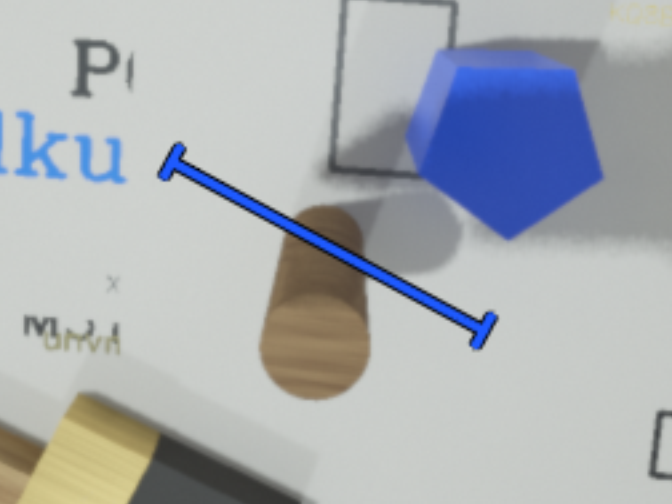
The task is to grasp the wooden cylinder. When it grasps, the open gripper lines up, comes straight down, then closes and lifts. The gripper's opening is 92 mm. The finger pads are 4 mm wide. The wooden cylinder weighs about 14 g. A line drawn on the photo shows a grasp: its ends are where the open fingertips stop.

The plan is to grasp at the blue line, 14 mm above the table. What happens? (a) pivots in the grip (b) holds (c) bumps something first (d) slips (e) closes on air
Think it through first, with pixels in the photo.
Open fingertips: (171, 161) and (483, 330)
Way in: clear.
The fingers overlap it by 47 mm from their tips.
Width at the pads: 21 mm
Once gripped, the pads press on it about 15° from head-on.
Weight: about 14 g
Center of mass: (319, 287), 4 mm horizontally from the middle of where it's gripped
The pads can hold that.
Answer: b
